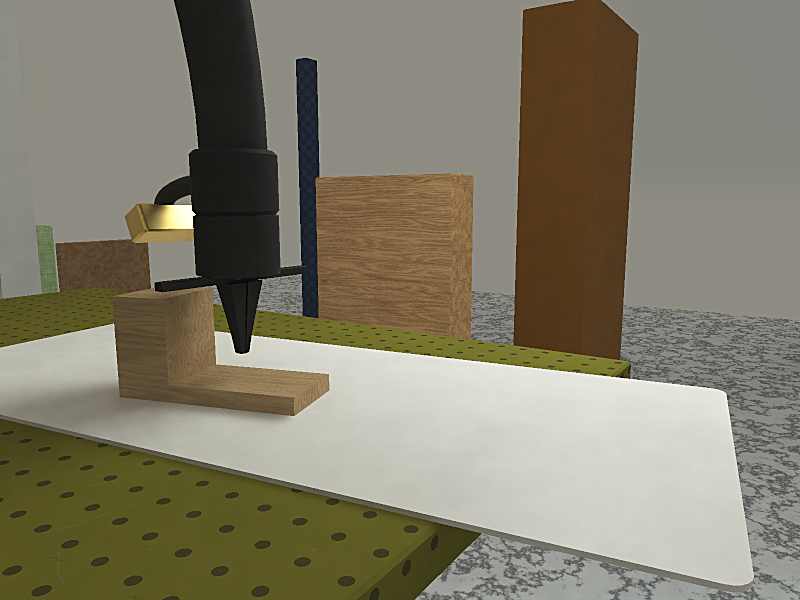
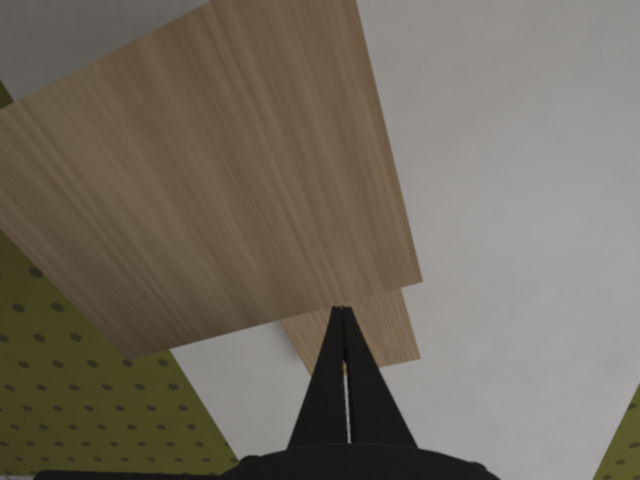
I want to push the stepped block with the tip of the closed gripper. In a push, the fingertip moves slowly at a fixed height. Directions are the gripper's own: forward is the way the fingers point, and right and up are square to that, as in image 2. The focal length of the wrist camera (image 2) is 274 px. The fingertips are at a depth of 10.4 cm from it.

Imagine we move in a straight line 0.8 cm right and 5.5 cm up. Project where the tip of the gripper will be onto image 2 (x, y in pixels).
[376, 163]

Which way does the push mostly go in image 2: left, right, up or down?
up

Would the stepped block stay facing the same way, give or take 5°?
No

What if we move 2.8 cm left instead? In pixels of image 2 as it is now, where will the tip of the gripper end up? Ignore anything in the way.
[266, 310]

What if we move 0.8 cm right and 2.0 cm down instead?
[358, 351]
